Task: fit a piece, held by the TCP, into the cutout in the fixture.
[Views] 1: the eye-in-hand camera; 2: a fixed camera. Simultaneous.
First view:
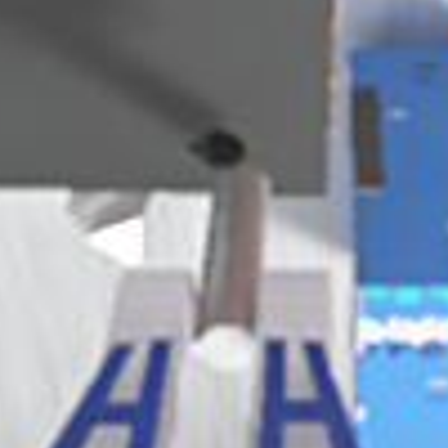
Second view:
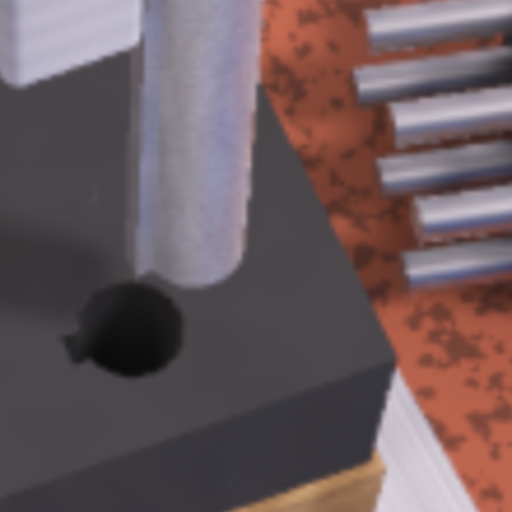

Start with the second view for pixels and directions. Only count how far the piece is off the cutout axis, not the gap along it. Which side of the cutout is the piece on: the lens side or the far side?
the far side

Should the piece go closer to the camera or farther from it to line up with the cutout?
Closer

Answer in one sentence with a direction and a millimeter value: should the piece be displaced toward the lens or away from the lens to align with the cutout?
It should be displaced 3 mm toward the lens.

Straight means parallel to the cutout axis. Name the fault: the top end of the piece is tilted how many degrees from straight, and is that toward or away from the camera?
4.6 degrees away from the camera

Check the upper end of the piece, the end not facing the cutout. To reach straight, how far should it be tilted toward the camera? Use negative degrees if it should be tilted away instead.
4.6°

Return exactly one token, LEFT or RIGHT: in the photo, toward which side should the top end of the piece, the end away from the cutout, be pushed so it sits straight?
RIGHT

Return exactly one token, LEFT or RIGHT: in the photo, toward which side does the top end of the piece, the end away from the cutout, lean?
LEFT

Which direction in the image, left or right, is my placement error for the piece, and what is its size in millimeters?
Right, 4 mm

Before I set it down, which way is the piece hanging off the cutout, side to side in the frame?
Right
